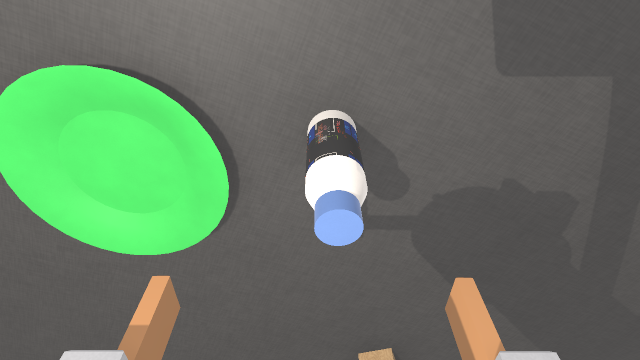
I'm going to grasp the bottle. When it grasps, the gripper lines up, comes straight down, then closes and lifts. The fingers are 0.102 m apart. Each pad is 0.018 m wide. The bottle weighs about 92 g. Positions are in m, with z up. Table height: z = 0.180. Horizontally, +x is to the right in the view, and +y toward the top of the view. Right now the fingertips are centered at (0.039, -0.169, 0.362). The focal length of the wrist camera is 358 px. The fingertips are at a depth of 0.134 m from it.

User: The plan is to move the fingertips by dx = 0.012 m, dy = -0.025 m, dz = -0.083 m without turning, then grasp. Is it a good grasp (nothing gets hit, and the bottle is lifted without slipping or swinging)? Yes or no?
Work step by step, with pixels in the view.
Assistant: Open fingertips: (249, 203) and (418, 204)
Their height above the table: 0.099 m
Way in: clear.
The fingers overlap it by 0.018 m from their tips.
Width at the pads: 0.027 m
Once gripped, the pads press on it head-on.
Weight: about 92 g
Center of mass: (334, 166), 0.003 m horizontally from the middle of where it's gripped
The pads can hold that.
Answer: Yes
